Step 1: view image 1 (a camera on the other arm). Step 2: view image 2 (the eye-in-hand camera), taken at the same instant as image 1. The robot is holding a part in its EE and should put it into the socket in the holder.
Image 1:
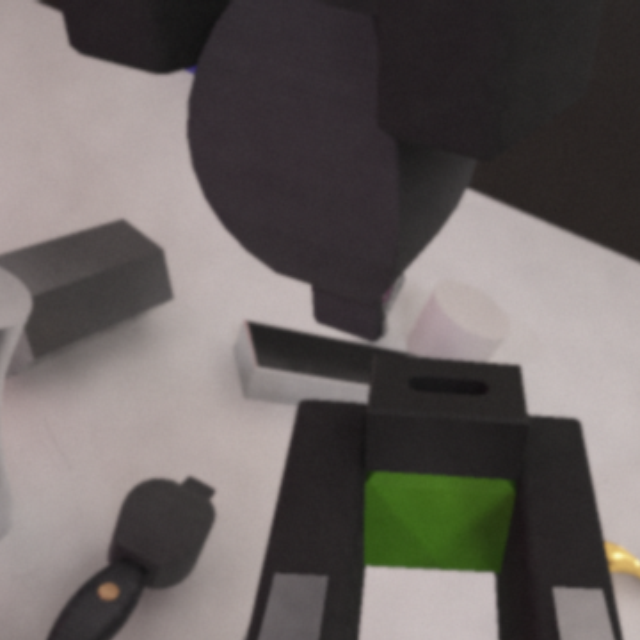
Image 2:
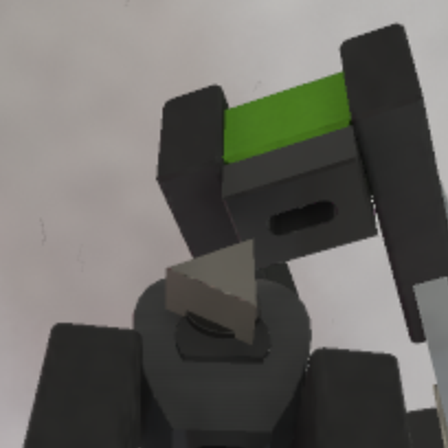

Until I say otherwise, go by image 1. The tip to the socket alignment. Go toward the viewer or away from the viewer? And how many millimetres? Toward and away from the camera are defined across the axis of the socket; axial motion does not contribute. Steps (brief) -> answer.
Image 1: tip at (347, 327), socket at (448, 385)
Image 2: tip at (217, 267), socket at (301, 218)
Let g be the gap along the axis, d the offset away from image 1's camera, and s the offset to the right in image 1
s ≈ -10.1 mm
In image 1 it looks 4.3 mm out along the axis: 0.83 g + 0.55 d + 0.04 s = 4.3
In image 2 it looks 4.5 mm out along the axis: 0.52 g - 0.83 d - 0.2 s = 4.5
Solving: g = 5.4 mm, d = 0.4 mm
=> toward, 0.4 mm
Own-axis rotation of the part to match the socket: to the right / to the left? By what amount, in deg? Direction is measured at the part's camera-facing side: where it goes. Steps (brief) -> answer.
Across its tip, its midline runs from (315, 316) to (380, 339)
Matched to the socket, that would run from (310, 324) to (384, 330)
So it's rolled about 23° to the left
=> right, 23°
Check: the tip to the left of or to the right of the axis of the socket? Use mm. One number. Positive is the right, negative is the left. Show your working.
Tip at (347, 327), socket at (448, 385)
Gap along the axis ≈ 5.4 mm
Pushed straight in, it lands at (348, 375)
Its miss has a component of 100.7 px to the left
Scale that way ≈ 9.98 px/mm
Offset = 100.7 / 9.98 = 10.1 mm
=> -10.1
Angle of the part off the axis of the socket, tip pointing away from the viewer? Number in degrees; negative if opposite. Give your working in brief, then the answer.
Tip at (347, 327)
20 mm back along its center line: (342, 105)
If it were straight, that would be at (345, 95)
The difference has a component of 8.9 px toward the viewer
At about 3.99 px/mm, that's 8.9 / 3.99 = 2.2 mm
Its back end leans asin(2.2 / 20) = 6° that way, so its tip points away from the viewer
=> +6
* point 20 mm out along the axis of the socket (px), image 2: (308, 325)
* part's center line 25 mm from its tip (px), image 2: (219, 436)
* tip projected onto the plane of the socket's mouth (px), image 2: (218, 240)
